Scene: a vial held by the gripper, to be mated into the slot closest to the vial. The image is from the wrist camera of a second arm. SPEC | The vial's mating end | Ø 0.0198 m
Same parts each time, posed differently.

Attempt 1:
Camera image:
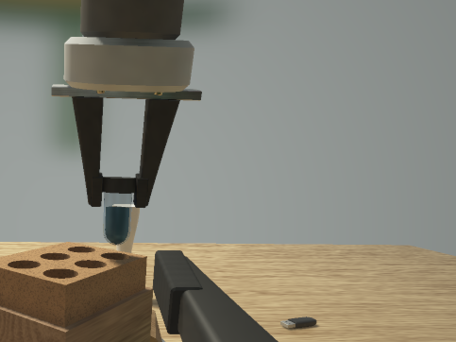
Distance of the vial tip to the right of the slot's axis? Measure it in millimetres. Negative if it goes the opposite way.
0.0

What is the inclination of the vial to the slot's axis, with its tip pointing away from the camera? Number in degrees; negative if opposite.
0.0
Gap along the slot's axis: 8.5 mm

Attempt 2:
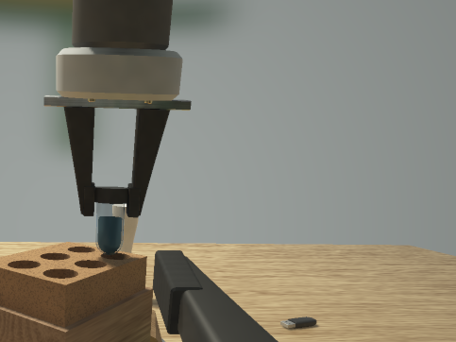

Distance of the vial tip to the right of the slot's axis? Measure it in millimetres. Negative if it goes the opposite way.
-4.9

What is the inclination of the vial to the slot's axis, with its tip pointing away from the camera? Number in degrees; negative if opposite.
0.0
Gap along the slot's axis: 1.3 mm

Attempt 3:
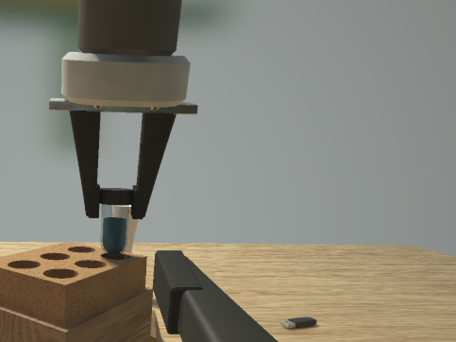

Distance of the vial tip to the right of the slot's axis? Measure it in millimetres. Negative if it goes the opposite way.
-1.5

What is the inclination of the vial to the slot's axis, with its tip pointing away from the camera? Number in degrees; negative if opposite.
0.0
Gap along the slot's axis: 0.2 mm

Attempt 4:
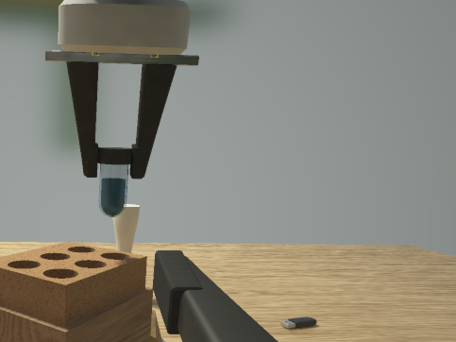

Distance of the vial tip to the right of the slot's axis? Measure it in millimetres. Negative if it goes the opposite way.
-3.7

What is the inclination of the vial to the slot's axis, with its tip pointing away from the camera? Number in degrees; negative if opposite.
4.4
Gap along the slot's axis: 28.7 mm
